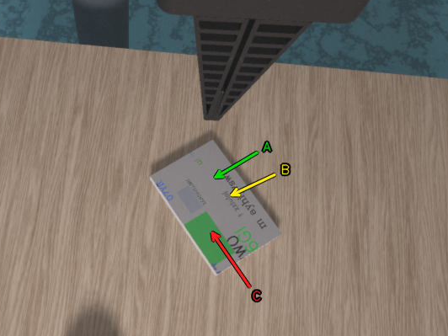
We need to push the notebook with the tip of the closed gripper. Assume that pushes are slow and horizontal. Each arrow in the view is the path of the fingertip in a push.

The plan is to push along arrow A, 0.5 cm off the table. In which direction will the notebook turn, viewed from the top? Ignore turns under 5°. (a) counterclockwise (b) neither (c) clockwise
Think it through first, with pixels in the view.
The push goes from (256, 152) to (215, 177).
In the view, it goes mostly left.
The center of mass is at (213, 205).
The push's line passes above the center of mass.
Pushing left, above the center of mass, turns it counterclockwise.
Answer: a
